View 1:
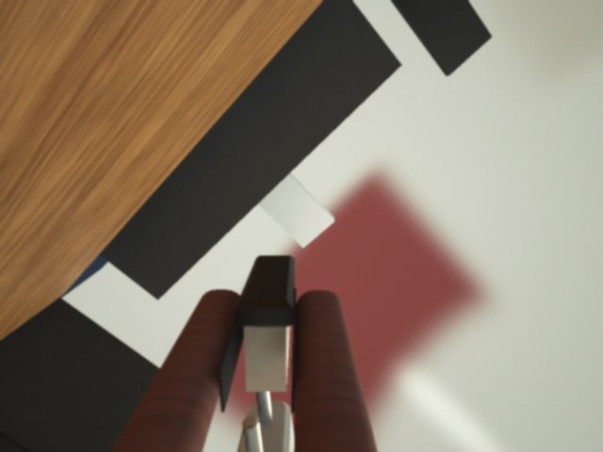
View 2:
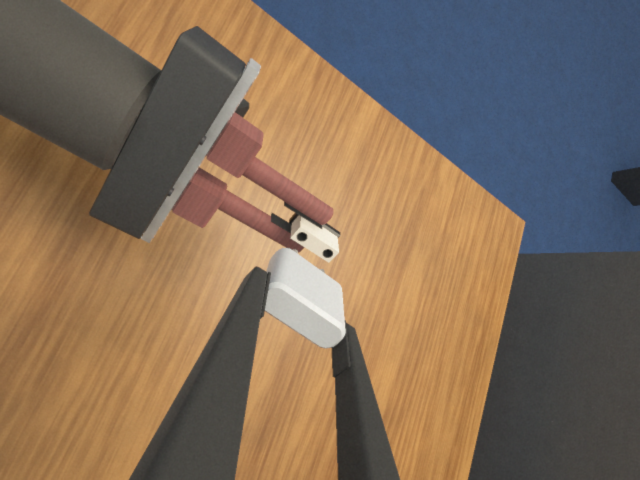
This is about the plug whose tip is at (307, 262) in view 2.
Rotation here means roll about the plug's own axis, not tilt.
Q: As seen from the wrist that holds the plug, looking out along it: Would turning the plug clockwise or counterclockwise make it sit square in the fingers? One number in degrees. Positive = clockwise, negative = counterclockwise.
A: 1.8
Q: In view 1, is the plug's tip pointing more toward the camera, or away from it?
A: Toward
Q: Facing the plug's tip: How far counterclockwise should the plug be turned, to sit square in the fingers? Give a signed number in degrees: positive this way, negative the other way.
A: 1.8
